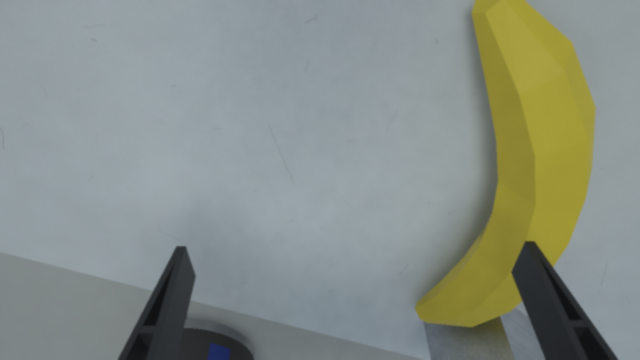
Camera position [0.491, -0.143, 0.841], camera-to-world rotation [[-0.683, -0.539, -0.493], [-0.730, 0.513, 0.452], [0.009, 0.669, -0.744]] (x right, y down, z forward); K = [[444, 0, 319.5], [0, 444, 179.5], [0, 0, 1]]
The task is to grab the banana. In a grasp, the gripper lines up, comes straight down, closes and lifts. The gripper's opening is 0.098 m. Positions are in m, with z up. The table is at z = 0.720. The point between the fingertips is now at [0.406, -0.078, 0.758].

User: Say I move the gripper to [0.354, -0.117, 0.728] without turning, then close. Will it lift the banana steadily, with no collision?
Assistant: Yes.
